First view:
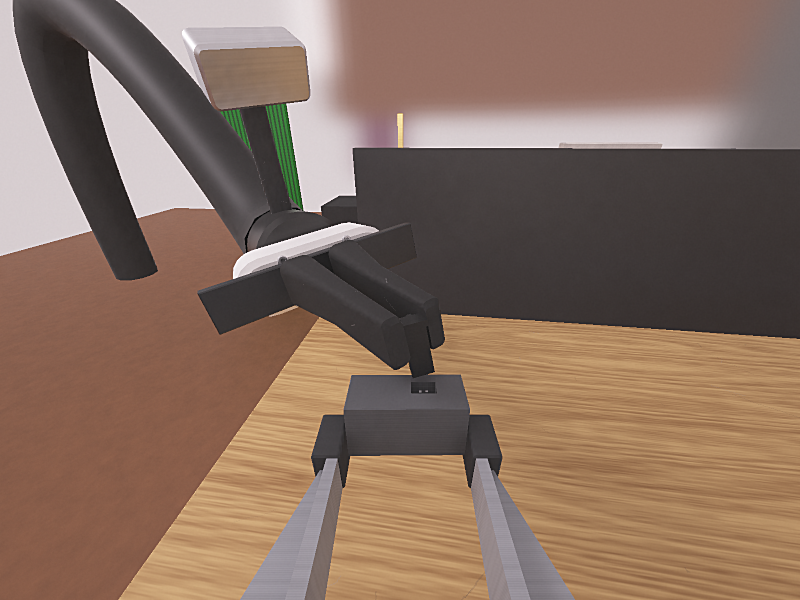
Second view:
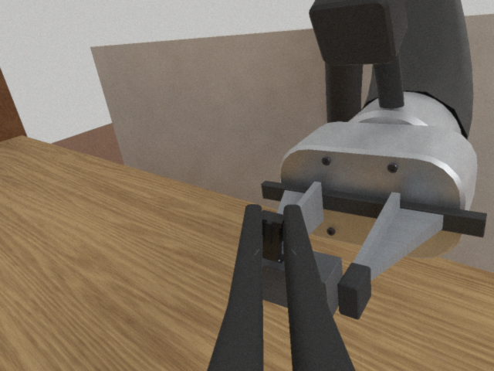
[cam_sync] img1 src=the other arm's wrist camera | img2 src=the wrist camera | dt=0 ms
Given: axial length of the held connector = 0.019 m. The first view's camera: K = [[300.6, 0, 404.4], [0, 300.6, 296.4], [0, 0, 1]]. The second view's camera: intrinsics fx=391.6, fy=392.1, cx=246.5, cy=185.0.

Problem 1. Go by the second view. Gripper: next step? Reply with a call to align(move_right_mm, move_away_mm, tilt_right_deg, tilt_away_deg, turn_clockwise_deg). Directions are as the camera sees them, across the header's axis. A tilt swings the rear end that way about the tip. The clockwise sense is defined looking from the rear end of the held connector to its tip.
align(1.9, 3.0, -9, 6, 10)
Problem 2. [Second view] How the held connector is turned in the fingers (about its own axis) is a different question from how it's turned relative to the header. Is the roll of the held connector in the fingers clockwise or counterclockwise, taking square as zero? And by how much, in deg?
clockwise, 21°
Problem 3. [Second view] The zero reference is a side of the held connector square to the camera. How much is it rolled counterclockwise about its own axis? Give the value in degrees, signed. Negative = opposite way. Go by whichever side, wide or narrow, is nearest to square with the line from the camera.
-19
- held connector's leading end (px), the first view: (422, 371)
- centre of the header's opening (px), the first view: (423, 387)
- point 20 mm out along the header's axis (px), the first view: (425, 330)
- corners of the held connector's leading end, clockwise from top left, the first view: (409, 370), (431, 364), (435, 372), (412, 379)
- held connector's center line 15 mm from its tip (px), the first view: (413, 330)
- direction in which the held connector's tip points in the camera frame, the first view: [0.19, 0.89, 0.42]
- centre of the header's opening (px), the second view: (276, 256)
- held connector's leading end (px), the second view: (270, 256)
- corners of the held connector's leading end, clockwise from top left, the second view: (264, 249), (281, 254), (277, 262), (259, 257)
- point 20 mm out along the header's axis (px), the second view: (268, 213)
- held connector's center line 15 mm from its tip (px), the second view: (271, 224)
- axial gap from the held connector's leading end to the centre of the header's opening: 3.2 mm
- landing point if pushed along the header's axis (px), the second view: (272, 262)
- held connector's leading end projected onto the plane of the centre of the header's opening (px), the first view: (422, 379)
